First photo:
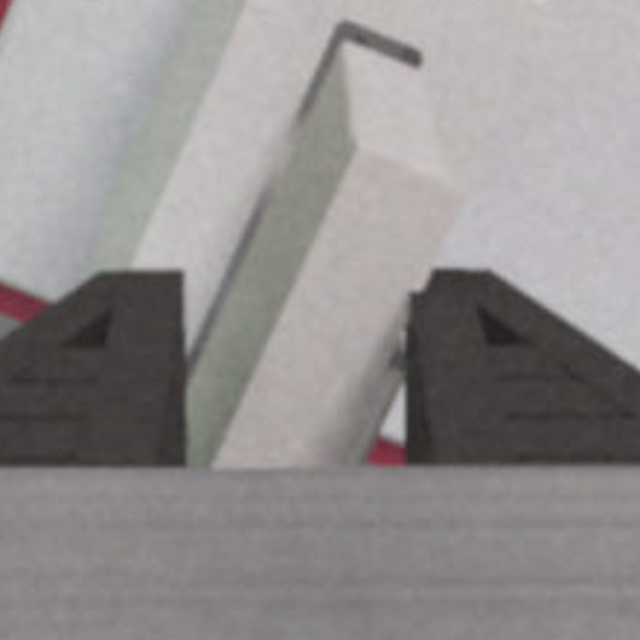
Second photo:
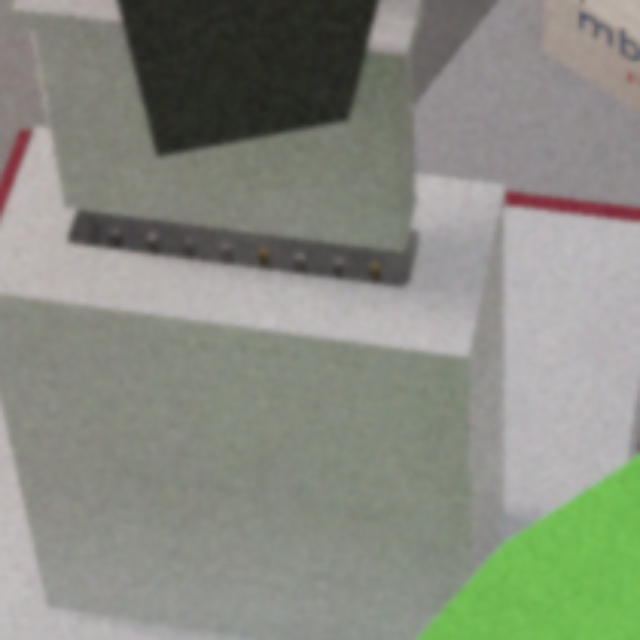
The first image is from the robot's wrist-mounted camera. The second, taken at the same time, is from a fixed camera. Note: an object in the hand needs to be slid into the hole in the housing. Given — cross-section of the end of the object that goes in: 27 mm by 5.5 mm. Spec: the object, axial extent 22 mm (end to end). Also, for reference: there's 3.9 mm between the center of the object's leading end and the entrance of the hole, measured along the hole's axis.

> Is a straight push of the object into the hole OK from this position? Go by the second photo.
Yes. It's lined up and straight, so push it straight in.

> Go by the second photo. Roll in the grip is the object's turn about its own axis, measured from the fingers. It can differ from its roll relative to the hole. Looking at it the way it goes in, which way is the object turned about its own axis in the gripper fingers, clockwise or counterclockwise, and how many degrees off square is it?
24° clockwise

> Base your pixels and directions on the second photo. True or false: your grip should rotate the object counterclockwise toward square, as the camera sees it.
True
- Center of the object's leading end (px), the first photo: (296, 251)
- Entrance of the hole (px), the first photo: (295, 228)
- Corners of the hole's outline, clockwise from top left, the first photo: (339, 16), (426, 53), (252, 433), (167, 399)
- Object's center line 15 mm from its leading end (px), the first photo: (298, 354)
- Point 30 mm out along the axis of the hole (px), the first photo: (298, 448)
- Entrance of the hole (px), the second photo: (243, 236)
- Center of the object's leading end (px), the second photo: (239, 204)
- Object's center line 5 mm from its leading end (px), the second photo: (234, 162)
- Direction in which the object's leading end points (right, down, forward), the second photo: [0.03, 0.70, 0.72]
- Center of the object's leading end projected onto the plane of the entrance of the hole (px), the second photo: (243, 236)
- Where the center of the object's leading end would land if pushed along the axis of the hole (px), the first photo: (295, 228)
